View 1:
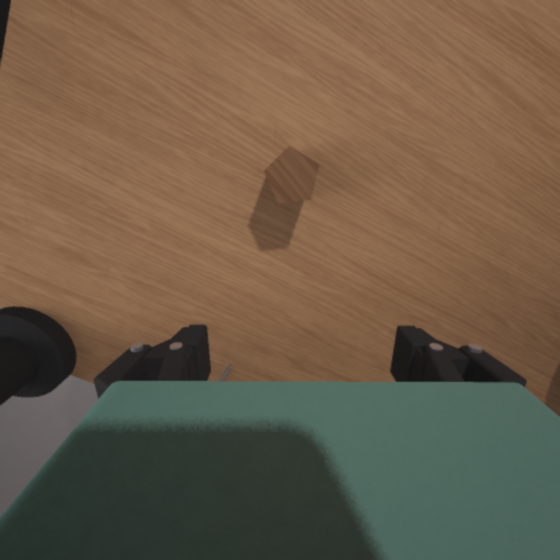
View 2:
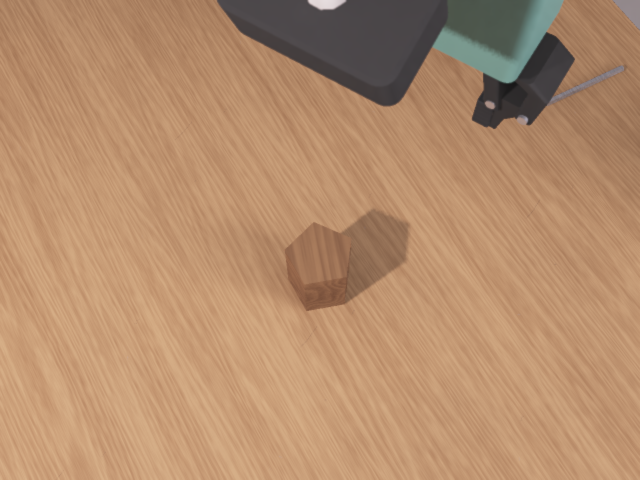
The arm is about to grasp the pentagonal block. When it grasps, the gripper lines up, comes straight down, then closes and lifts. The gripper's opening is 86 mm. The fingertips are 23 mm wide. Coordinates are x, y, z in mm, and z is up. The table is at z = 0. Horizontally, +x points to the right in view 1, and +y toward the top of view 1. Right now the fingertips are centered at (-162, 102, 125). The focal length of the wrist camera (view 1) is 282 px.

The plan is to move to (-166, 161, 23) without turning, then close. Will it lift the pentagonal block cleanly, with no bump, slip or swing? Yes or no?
Yes

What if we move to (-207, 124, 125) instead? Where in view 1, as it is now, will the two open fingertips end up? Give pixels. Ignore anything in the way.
(104, 306) and (298, 307)

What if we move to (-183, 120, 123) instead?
(161, 312) and (351, 313)

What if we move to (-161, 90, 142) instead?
(203, 395) and (405, 396)

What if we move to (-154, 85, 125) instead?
(228, 379) and (403, 380)
